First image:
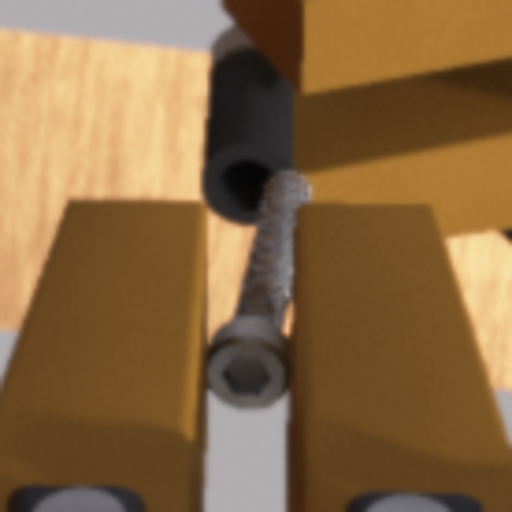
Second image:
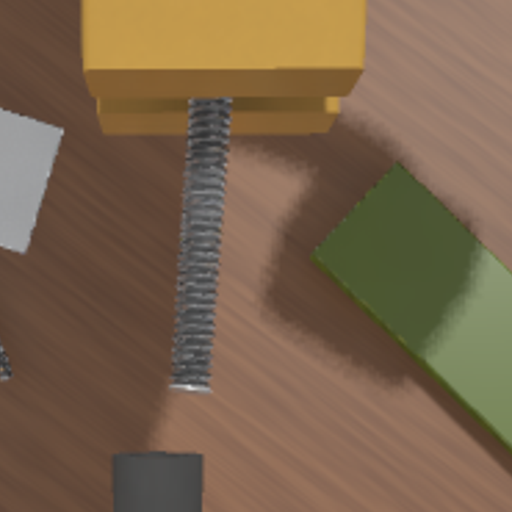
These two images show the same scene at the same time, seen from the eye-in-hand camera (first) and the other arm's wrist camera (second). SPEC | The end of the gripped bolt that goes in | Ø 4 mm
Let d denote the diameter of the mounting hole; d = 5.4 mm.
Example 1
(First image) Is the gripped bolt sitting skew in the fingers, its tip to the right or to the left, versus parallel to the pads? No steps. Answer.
Right
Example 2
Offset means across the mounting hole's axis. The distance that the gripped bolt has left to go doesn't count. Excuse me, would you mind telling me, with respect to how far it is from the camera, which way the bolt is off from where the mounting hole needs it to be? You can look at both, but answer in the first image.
Too near the camera
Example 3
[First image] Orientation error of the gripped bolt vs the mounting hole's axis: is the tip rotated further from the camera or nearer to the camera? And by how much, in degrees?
Further, 4°
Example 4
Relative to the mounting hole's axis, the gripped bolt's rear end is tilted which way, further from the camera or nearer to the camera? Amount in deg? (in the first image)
Nearer, 4°
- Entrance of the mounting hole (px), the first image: (247, 185)
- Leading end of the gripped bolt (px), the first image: (288, 190)
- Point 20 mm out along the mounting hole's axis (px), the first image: (244, 311)
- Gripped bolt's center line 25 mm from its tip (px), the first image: (254, 341)
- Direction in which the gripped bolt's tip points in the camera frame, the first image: [0.12, -0.49, 0.86]
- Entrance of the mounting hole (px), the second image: (157, 454)
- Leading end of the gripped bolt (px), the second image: (189, 392)
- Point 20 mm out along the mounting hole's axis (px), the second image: (157, 231)
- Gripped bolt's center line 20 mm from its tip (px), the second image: (206, 162)
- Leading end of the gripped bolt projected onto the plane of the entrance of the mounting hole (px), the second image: (189, 457)
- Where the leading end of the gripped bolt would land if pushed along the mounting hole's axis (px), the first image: (287, 157)
